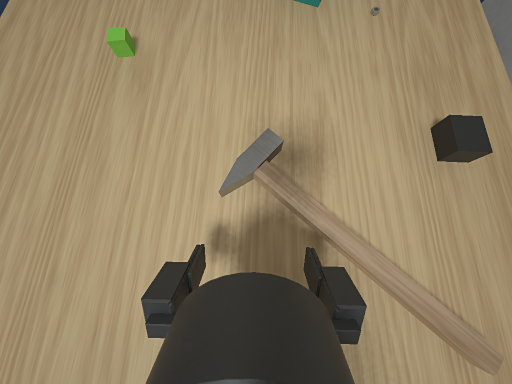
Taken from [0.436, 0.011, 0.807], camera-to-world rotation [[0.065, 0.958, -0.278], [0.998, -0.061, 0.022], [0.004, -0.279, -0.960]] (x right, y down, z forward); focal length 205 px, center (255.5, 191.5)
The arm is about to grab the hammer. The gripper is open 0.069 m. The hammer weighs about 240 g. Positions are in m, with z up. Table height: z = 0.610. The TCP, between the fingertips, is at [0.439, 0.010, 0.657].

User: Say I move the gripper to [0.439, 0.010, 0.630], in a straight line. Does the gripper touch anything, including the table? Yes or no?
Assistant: No

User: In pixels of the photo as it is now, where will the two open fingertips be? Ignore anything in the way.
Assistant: [213, 254] and [296, 257]

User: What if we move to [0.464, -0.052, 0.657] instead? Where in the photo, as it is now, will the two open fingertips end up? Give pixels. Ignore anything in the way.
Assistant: [110, 301] and [215, 304]

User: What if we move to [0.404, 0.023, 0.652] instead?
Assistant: [223, 206] and [313, 208]
